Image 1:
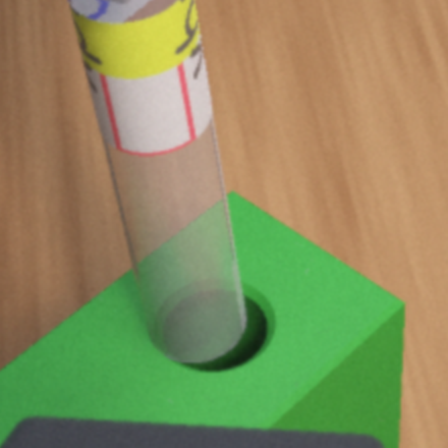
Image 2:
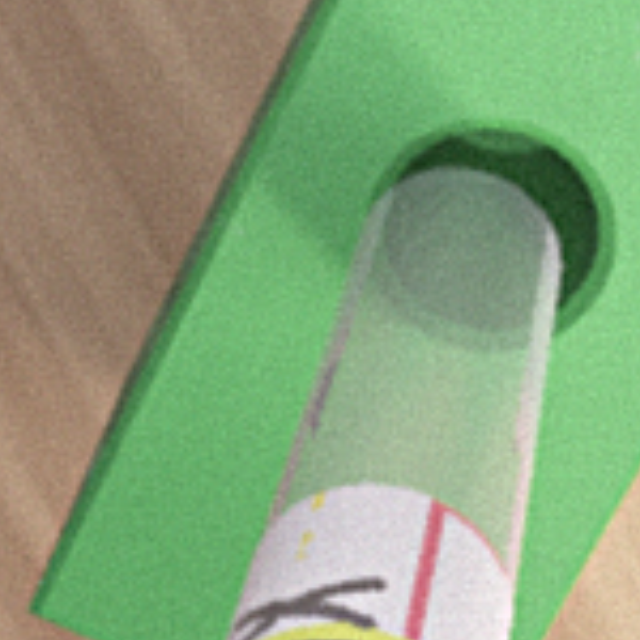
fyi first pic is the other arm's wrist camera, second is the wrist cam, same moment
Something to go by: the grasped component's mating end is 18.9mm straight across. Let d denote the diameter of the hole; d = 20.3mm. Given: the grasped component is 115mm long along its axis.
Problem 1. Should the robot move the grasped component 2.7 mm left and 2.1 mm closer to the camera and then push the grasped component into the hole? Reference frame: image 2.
Not yet. That move goes the wrong way. Swing the grasped component's back end 2° right and 4° closer to the camera, pivoting on its tip. Shift the grasped component 2.7 mm right and 2.1 mm closer to the camera. Then slide it straight in.
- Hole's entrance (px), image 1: (215, 324)
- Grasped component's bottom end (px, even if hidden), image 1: (197, 325)
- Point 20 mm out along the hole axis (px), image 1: (209, 253)
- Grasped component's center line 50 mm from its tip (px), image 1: (160, 143)
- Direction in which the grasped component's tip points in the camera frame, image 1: [0.06, 0.72, 0.69]
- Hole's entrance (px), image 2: (490, 236)
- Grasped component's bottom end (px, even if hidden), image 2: (459, 257)
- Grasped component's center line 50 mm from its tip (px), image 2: (391, 546)
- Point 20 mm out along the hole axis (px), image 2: (481, 323)
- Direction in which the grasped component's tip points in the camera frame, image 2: [0.09, -0.38, 0.92]
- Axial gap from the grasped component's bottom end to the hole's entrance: 0.8 mm
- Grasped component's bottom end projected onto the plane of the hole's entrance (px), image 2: (459, 254)
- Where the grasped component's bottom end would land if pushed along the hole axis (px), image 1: (197, 328)
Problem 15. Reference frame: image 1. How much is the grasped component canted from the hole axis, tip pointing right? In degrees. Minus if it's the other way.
4
